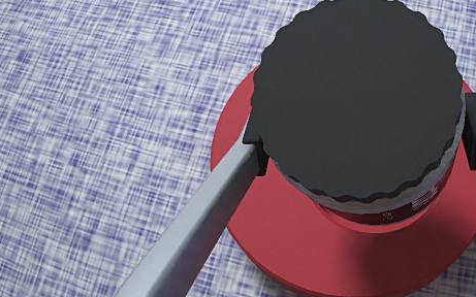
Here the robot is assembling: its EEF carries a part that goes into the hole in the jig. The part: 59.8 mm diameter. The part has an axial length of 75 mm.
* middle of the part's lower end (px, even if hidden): (377, 150)
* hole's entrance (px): (375, 166)
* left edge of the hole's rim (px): (308, 157)
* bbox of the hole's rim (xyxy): [307, 105, 441, 231]
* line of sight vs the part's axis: 13°
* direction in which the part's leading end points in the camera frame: [0.09, 0.28, 0.95]
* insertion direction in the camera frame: [-0.04, 0.44, 0.90]
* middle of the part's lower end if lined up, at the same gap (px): (380, 129)
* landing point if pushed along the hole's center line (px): (373, 184)
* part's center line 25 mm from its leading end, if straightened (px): (381, 123)
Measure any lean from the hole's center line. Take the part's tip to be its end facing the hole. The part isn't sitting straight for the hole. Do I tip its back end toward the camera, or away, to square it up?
Away
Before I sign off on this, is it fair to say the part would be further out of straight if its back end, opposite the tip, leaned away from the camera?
No
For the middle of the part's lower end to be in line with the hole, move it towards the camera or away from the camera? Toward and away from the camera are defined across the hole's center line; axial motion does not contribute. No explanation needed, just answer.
away
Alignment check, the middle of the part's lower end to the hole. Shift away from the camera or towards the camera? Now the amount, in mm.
9.0 mm away
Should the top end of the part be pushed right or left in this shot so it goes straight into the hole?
Right.
